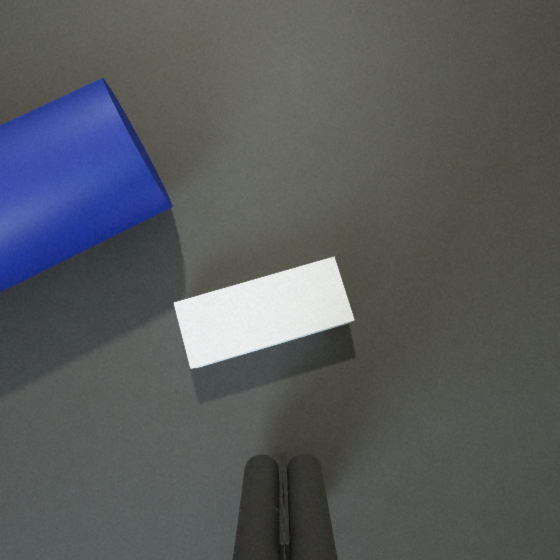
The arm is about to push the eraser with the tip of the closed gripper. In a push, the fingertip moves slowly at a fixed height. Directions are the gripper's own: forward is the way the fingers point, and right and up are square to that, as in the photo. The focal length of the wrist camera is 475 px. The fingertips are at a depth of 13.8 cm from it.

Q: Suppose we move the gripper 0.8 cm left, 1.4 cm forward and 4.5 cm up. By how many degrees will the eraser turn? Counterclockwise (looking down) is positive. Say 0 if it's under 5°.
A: -18

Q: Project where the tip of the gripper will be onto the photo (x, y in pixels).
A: [252, 327]

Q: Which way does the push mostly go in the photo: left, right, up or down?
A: up

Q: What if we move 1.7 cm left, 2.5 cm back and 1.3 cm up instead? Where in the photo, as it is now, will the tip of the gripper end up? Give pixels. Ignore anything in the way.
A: [211, 499]

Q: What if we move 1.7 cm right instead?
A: [343, 488]

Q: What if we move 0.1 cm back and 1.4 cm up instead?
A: [282, 445]
